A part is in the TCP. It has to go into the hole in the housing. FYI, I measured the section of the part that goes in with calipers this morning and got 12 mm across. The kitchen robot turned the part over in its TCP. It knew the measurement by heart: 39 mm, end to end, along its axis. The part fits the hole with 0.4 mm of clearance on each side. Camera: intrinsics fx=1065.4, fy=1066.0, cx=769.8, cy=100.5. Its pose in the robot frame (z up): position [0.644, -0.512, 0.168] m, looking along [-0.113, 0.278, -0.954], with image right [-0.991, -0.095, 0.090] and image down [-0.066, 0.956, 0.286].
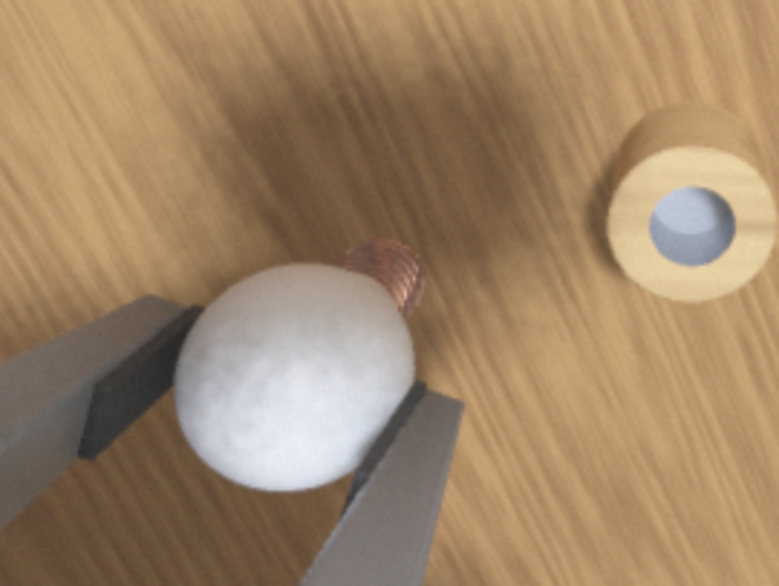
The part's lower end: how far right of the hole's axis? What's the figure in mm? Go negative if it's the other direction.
-39.7
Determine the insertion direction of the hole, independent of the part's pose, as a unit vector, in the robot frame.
[0.00, 0.00, -1.00]
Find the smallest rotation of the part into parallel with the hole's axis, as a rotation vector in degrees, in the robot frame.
[-2, -6, 0]
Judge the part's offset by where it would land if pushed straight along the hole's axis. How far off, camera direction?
14.1 mm too far from the camera.
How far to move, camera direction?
14.1 mm toward the camera.
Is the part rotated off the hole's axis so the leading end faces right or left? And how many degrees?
Right, 6°
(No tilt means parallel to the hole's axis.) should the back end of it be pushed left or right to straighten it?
right
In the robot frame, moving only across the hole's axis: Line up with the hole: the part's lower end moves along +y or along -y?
-y
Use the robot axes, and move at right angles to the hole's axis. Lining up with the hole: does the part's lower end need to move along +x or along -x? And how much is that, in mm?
-x, 41.7 mm
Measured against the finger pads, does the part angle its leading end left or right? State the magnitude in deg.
0°
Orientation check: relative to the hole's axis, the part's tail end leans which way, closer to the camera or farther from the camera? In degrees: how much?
0°
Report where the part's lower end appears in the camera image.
[384, 276]
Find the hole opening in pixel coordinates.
[692, 227]
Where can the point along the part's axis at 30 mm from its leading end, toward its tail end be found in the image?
[285, 389]
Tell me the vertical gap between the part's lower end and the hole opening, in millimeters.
8.7 mm
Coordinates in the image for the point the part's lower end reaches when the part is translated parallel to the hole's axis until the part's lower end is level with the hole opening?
[400, 249]
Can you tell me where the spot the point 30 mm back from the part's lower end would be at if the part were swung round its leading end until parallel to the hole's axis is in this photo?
[314, 398]
